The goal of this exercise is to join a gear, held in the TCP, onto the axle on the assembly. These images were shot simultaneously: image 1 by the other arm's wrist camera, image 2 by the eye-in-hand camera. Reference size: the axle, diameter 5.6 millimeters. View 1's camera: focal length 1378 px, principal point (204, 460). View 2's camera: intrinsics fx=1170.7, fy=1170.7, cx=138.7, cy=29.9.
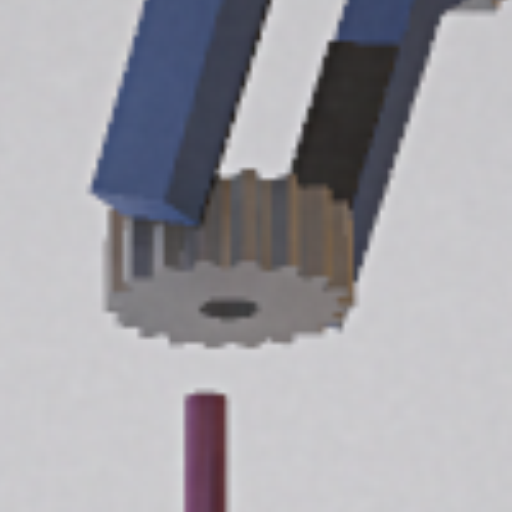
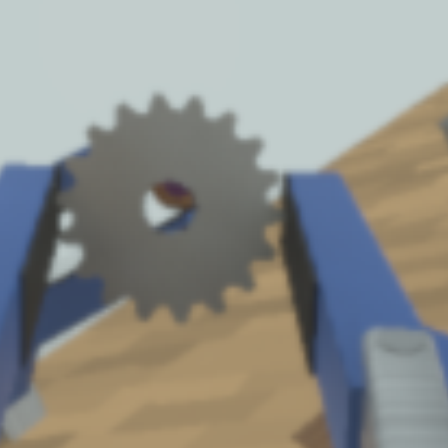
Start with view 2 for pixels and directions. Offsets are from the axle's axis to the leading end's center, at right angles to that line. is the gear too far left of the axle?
yes
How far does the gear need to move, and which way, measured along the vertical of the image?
4.1 mm toward the top
